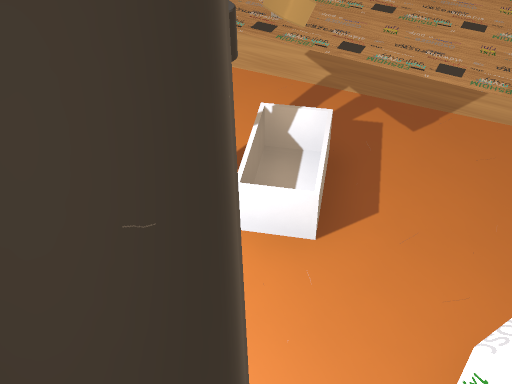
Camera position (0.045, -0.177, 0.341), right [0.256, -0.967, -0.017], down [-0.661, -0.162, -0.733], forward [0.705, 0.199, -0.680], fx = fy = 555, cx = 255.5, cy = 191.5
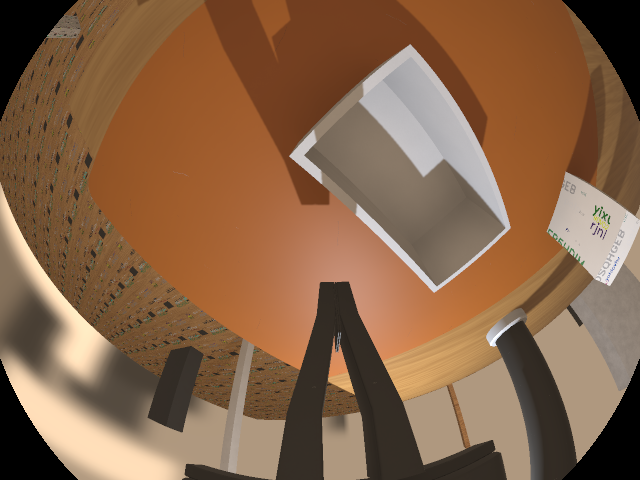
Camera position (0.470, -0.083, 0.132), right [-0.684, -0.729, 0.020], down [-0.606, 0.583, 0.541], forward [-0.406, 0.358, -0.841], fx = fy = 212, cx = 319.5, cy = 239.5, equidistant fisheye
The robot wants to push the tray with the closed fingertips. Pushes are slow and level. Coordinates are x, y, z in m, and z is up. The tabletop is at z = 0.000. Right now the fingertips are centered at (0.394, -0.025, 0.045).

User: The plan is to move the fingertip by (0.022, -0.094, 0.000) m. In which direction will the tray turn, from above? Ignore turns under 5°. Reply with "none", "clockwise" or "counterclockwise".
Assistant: none
